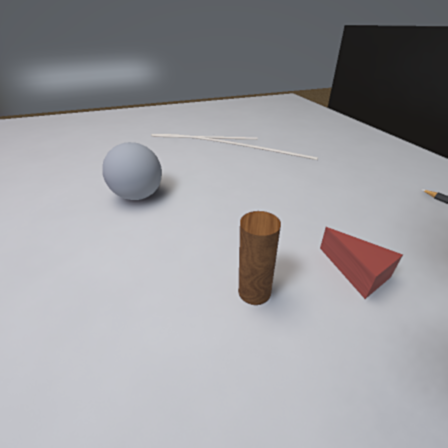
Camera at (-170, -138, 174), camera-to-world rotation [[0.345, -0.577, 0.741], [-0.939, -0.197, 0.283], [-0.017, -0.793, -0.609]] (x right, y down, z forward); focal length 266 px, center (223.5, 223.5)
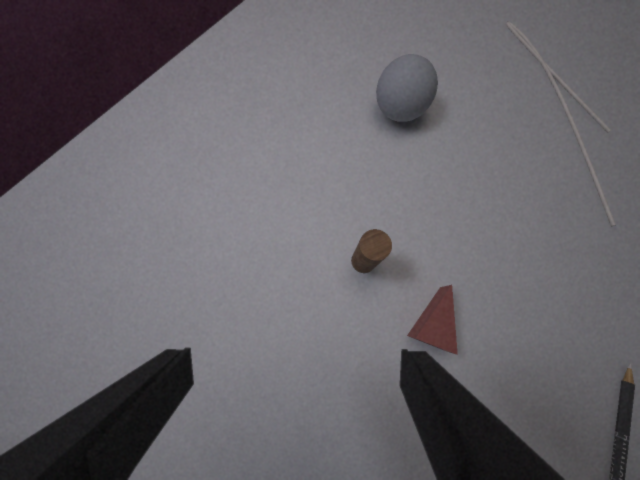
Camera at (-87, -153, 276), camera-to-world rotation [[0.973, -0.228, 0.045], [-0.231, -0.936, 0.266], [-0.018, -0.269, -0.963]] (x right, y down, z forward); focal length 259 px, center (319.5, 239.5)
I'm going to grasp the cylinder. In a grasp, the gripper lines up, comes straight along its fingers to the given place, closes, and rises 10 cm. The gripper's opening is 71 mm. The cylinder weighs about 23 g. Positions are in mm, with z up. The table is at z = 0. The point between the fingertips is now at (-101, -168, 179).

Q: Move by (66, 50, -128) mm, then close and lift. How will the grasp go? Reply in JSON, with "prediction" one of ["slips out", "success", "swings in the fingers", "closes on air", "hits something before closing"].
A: {"prediction": "success"}

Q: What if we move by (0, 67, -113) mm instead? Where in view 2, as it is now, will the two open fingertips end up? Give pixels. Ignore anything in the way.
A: (251, 252) and (336, 252)

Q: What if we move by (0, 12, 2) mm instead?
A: (186, 330) and (391, 332)

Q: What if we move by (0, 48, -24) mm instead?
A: (207, 250) and (354, 250)

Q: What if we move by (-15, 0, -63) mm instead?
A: (220, 350) and (343, 351)
